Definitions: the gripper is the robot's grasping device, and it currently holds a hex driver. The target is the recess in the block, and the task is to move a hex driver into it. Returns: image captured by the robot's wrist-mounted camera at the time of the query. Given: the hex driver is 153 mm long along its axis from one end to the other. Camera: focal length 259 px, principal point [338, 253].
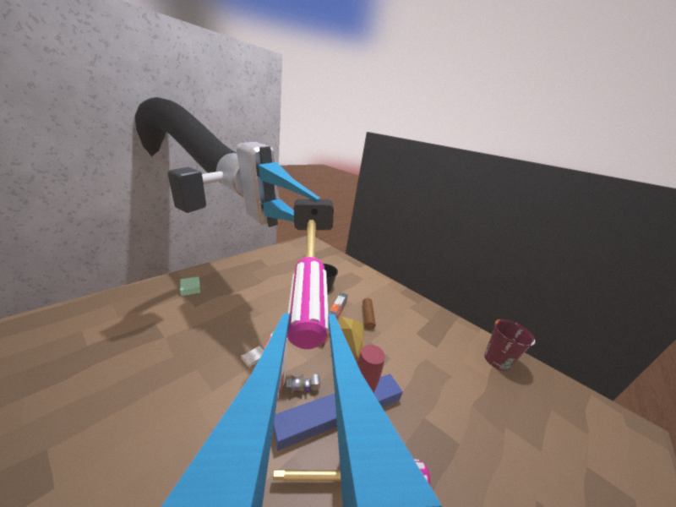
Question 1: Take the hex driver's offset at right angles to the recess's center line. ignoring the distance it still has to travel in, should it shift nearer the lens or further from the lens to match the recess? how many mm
nearer the lens, 8.6 mm
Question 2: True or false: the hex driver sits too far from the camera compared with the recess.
True
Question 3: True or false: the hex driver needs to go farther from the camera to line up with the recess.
False
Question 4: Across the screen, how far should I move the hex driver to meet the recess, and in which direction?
2.8 mm to the right
